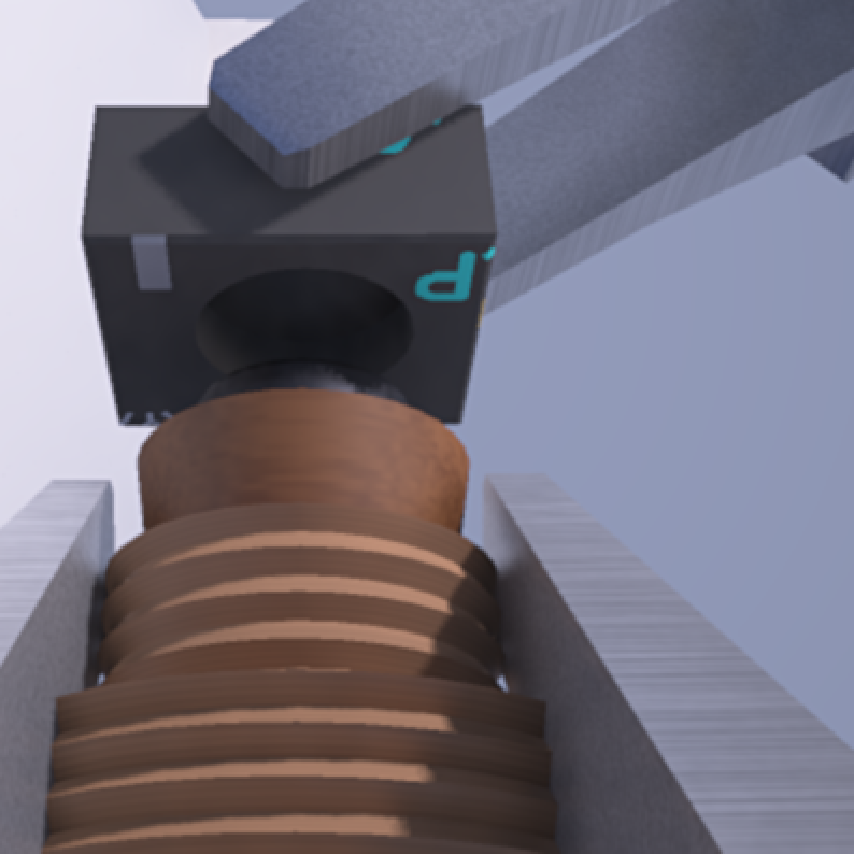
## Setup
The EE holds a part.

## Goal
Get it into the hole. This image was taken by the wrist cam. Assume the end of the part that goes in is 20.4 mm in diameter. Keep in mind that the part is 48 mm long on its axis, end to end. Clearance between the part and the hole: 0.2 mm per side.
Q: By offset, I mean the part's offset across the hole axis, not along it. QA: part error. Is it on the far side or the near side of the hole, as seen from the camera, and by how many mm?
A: Far side, 3.8 mm

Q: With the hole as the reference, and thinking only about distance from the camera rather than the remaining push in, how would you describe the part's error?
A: Further from the camera than the target

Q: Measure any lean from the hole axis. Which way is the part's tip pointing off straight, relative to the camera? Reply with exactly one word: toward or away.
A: toward

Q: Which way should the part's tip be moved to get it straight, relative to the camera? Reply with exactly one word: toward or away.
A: away
